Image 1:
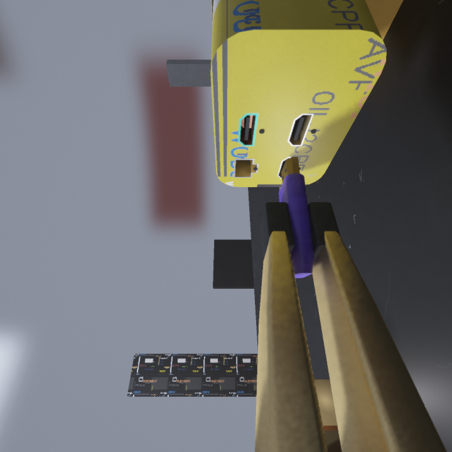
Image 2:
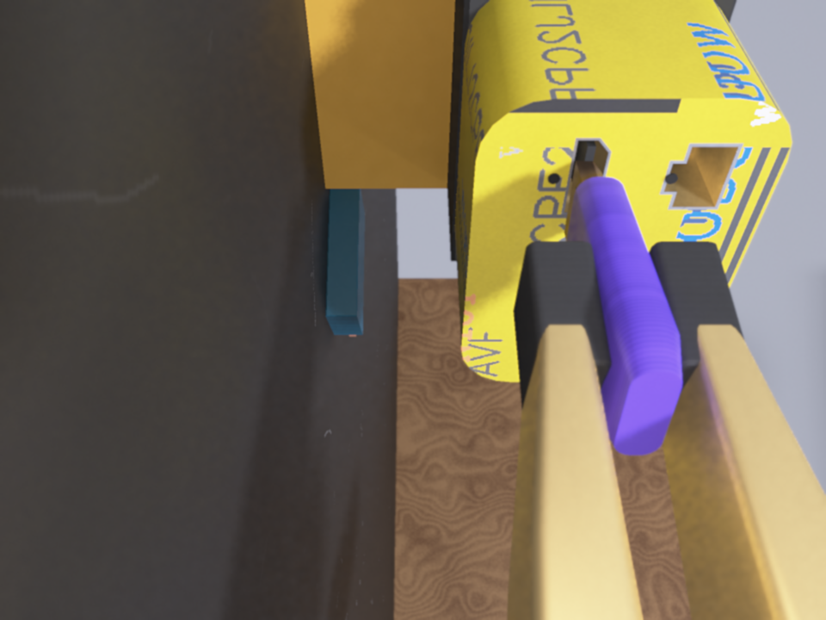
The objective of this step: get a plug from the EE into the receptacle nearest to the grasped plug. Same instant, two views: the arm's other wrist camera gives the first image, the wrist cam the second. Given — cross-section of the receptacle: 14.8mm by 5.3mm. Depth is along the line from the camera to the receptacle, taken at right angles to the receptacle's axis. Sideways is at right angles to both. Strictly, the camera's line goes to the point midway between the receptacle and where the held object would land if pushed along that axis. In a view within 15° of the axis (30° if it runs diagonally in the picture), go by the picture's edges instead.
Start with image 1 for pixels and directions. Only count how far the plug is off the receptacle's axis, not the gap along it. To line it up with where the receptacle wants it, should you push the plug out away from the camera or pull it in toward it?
Push out

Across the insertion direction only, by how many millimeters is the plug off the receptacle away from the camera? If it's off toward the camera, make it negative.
-3.1 mm

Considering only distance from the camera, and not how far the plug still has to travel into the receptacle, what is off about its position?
It is too close to the camera

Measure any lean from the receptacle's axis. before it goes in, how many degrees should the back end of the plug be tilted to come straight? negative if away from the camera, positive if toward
+7°

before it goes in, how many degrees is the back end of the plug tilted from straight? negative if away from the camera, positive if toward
-7°

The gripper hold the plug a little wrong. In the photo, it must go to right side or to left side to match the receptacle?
Left side

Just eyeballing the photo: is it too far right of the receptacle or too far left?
It's too far right.

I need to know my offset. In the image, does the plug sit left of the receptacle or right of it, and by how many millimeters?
Right of it, 1.1 mm
